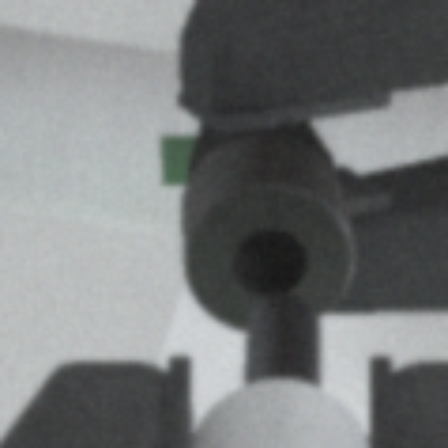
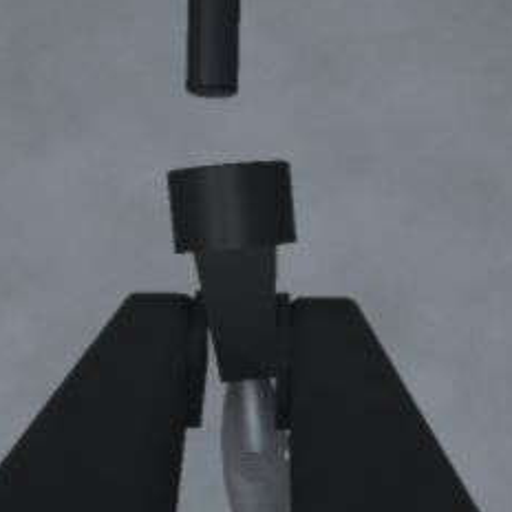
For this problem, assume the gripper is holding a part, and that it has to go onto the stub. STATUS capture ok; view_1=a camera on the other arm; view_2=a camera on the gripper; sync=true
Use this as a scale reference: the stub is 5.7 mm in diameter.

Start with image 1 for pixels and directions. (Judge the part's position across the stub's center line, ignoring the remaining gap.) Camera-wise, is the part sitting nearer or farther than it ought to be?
nearer

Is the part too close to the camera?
Yes.

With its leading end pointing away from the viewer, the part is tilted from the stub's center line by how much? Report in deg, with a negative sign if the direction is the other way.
7

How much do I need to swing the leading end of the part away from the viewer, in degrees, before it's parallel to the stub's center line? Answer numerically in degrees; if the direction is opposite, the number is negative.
-7

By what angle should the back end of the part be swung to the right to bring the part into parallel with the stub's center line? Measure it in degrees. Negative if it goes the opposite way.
5

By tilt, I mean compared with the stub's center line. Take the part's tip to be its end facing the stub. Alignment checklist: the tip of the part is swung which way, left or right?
right
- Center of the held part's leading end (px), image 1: [269, 263]
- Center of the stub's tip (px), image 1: [284, 326]
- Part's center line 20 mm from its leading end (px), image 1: [253, 149]
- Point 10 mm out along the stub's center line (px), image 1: [285, 274]
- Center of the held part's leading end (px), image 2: [228, 166]
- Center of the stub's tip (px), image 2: [211, 93]
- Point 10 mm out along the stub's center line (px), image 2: [209, 186]
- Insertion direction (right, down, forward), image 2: [0.03, -1.00, -0.02]
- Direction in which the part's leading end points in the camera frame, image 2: [-0.09, -0.99, -0.12]
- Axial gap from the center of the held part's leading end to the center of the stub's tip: 7.6 mm
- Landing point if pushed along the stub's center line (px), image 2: [229, 96]
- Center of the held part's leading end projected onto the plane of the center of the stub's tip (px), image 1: [267, 303]

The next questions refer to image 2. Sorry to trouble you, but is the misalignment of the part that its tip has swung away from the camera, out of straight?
No

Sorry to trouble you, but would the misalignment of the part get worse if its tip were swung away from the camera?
No
